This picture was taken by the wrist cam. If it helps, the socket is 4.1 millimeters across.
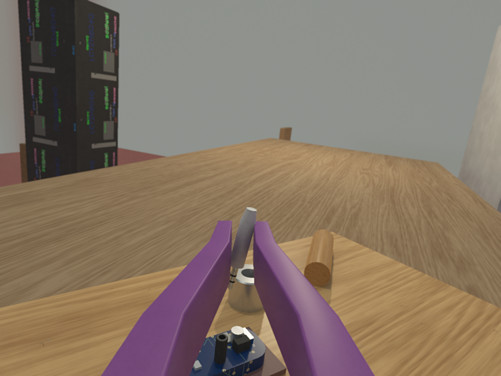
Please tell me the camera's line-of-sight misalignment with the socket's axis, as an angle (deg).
52
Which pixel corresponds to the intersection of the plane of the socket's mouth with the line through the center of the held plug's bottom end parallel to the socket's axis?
[224, 336]
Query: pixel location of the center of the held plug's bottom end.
[229, 288]
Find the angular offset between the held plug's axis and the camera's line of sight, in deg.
61
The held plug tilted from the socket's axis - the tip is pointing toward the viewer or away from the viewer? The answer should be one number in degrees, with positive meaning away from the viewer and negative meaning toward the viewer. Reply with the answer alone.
-2
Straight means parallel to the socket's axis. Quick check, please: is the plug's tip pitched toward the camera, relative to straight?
Yes
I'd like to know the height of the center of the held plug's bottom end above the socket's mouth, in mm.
30.7
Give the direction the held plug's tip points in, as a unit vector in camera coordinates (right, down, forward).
[-0.26, 0.94, 0.21]
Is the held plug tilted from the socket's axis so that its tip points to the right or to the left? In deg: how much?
9° left
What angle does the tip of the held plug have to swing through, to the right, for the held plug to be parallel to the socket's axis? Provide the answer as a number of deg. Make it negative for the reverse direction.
+9
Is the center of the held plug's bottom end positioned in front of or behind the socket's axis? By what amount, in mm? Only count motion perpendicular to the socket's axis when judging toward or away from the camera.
0.4 mm behind
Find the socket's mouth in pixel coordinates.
[222, 337]
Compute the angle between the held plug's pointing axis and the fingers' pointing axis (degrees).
92
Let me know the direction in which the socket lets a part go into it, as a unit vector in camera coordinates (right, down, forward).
[-0.11, 0.96, 0.24]
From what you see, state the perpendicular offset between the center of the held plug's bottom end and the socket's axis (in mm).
1.4
